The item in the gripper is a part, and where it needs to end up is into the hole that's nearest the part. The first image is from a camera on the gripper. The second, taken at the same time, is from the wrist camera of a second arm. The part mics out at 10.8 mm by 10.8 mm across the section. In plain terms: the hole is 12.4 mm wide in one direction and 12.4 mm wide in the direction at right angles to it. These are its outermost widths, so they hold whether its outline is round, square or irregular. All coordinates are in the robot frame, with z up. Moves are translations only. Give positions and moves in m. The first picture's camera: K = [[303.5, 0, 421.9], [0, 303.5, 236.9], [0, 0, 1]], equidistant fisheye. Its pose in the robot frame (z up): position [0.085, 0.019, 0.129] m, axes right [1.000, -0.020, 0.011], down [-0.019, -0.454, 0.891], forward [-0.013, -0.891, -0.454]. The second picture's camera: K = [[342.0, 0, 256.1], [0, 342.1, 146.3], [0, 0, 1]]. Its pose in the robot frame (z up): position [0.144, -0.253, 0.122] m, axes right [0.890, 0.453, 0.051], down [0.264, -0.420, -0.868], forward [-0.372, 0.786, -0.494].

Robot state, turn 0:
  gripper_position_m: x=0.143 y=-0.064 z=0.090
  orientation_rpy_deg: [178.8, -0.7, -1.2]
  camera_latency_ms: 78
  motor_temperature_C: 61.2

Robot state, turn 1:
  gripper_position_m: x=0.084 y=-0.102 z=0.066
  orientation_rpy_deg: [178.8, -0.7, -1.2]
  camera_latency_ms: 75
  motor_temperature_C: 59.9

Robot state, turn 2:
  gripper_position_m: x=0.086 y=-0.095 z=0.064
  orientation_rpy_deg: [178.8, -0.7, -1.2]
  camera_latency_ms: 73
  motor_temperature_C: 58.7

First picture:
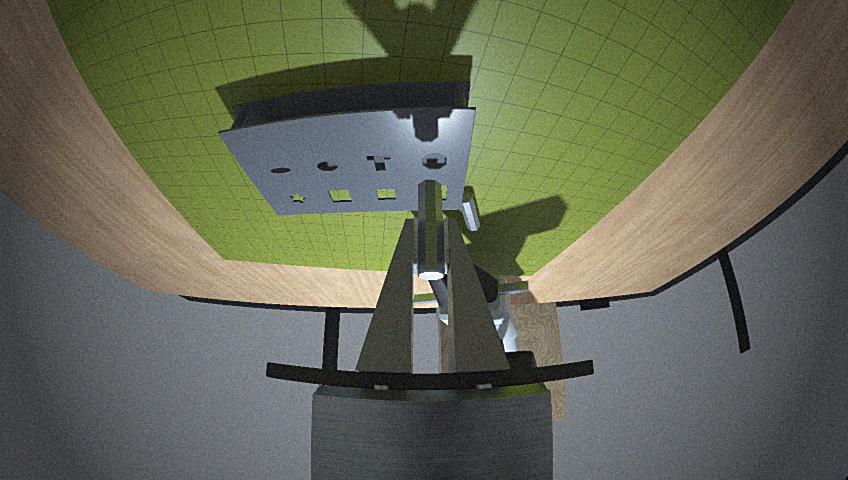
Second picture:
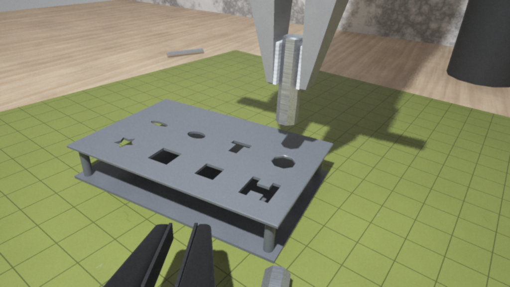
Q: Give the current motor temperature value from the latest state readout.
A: 58.7 C
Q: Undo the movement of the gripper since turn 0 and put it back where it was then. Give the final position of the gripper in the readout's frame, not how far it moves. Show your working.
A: Now at x=0.086 y=-0.095 z=0.064
Move by x=0.057 y=0.031 z=0.026
x: 0.086 + 0.057 = 0.143
y: -0.095 + 0.031 = -0.064
z: 0.064 + 0.026 = 0.090
Final answer: x=0.143 y=-0.064 z=0.090
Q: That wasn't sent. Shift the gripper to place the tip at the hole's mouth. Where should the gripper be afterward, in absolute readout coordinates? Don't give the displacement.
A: x=0.089 y=-0.101 z=0.043
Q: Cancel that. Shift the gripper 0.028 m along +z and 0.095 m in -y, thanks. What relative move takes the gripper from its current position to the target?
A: x=0.000 y=-0.095 z=0.028
